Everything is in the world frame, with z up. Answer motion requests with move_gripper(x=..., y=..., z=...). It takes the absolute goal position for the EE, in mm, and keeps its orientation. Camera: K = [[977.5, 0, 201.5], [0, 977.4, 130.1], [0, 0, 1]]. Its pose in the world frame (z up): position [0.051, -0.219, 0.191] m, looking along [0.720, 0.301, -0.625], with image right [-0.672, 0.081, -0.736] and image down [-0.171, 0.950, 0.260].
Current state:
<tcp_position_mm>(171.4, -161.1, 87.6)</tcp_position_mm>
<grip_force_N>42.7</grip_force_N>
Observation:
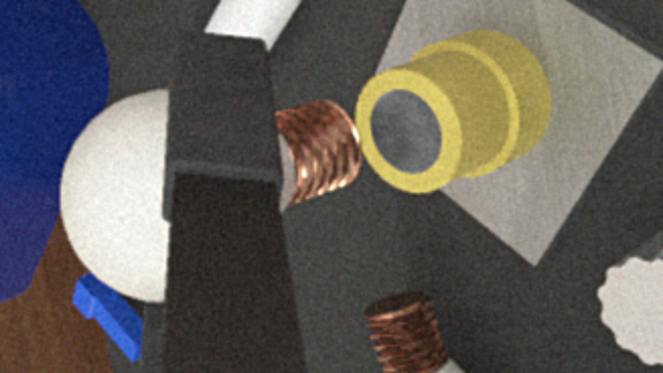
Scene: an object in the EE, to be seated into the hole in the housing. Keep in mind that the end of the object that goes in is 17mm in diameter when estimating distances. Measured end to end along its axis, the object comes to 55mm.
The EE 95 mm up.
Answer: move_gripper(x=171.4, y=-161.1, z=182.6)

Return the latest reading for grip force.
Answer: 42.7 N

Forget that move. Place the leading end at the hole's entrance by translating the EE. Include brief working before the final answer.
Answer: Now at (171.4, -161.1, 87.6)
Move by (1.4, 4.8, -24.1)
x: 171.4 + 1.4 = 172.8
y: -161.1 + 4.8 = -156.3
z: 87.6 - 24.1 = 63.5
Final answer: move_gripper(x=172.8, y=-156.3, z=63.5)
